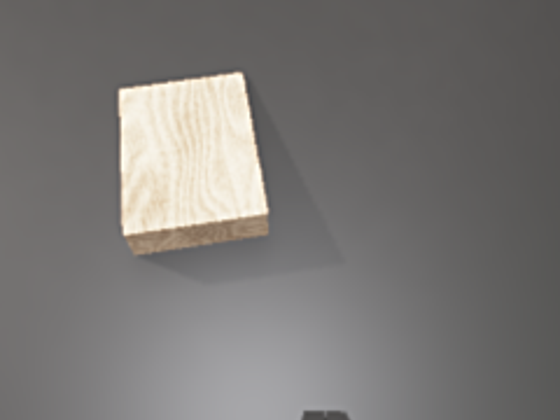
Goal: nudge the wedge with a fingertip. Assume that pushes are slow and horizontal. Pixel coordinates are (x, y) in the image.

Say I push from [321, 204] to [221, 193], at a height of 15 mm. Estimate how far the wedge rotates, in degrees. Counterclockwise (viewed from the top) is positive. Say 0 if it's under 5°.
-19
